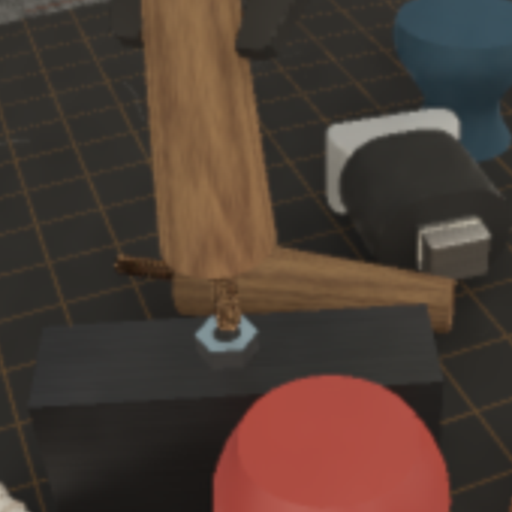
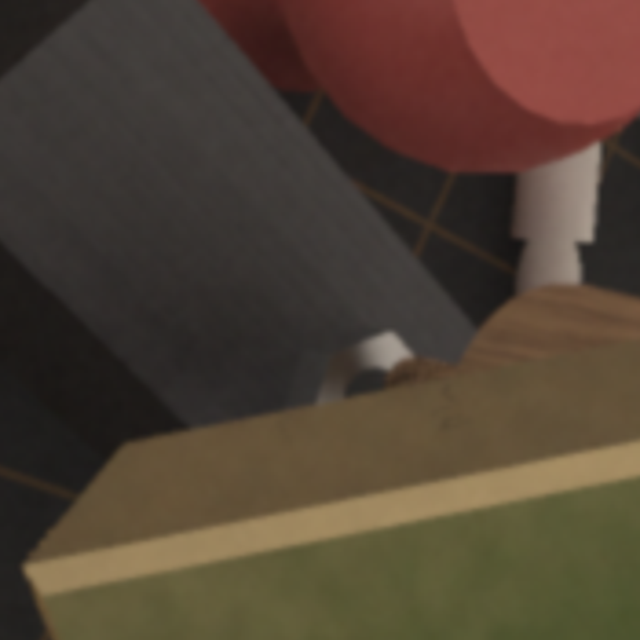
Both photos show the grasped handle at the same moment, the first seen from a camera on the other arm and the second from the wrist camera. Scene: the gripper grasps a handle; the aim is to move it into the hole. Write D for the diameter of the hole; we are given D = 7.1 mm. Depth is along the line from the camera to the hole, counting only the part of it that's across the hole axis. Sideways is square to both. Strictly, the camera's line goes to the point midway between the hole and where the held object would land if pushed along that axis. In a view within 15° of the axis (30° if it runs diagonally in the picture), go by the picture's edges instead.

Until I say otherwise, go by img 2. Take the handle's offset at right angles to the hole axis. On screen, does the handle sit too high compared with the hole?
Yes
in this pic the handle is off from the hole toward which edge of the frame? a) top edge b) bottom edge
a
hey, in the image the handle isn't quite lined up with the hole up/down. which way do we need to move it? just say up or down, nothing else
down
